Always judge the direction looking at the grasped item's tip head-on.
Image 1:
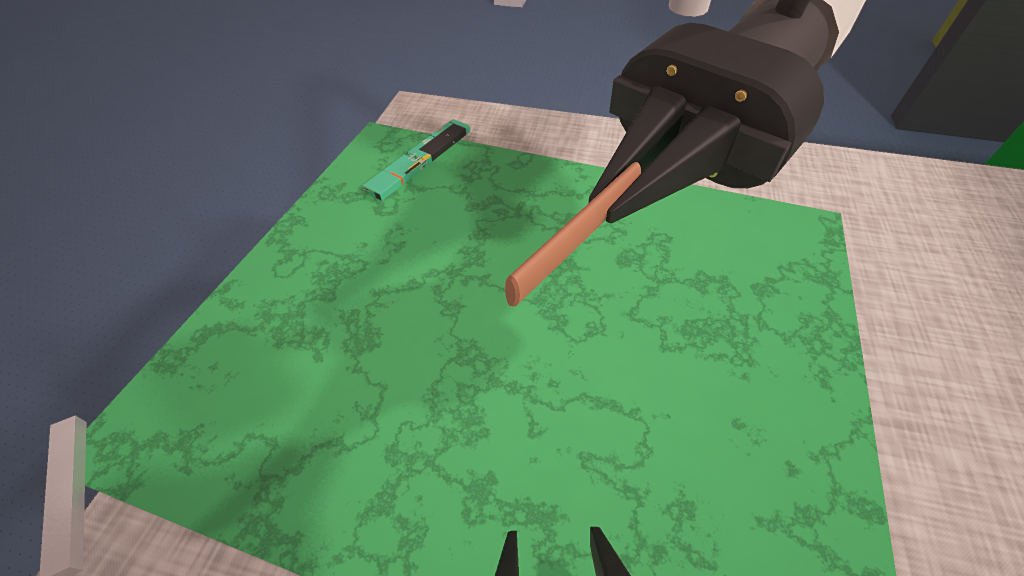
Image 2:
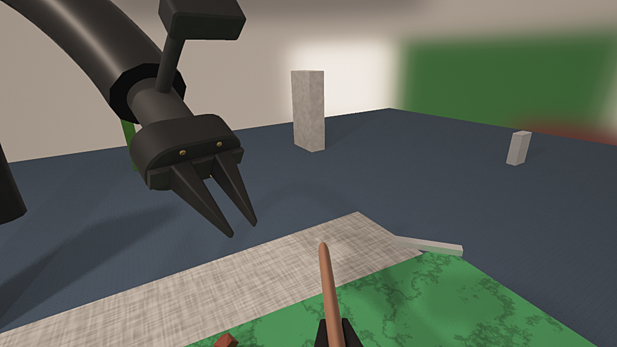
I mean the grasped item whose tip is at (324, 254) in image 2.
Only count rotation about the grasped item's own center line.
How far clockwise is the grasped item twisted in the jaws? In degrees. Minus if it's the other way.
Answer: 5.7
